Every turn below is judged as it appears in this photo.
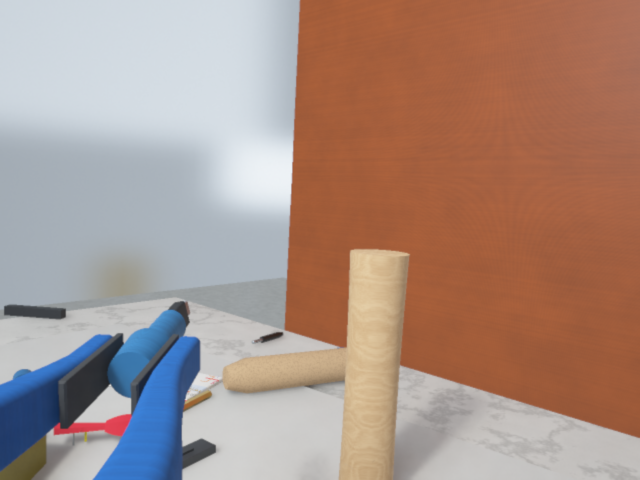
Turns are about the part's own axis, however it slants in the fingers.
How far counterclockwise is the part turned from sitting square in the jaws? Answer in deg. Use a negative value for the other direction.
12.9
